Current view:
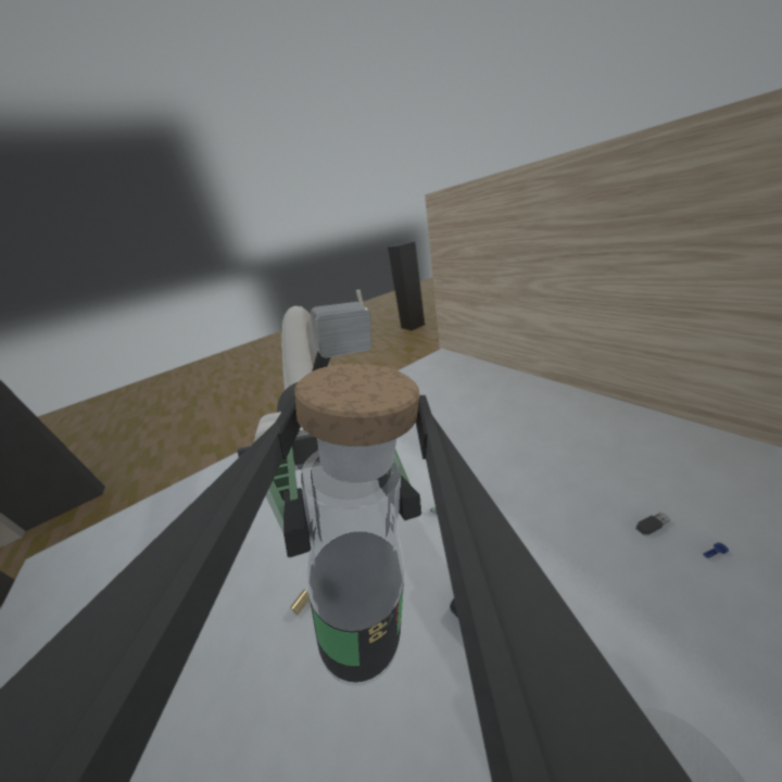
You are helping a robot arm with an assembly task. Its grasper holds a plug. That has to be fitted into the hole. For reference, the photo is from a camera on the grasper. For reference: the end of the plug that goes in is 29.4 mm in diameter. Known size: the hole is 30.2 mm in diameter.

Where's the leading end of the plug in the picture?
(357, 456)
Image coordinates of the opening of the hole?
(351, 468)
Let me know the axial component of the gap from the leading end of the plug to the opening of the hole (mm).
3.5 mm
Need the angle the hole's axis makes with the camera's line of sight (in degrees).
49°
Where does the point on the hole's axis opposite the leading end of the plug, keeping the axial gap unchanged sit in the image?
(351, 460)
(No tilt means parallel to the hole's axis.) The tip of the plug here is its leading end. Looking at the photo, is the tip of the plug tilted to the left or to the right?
To the left.
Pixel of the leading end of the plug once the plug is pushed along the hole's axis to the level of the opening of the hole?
(357, 464)
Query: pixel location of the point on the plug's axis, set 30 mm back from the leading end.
(358, 384)
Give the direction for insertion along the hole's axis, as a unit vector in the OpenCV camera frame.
[-0.01, 0.90, 0.43]
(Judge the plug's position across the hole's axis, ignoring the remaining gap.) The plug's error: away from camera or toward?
Away from the camera.
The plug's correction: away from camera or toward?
Toward the camera.
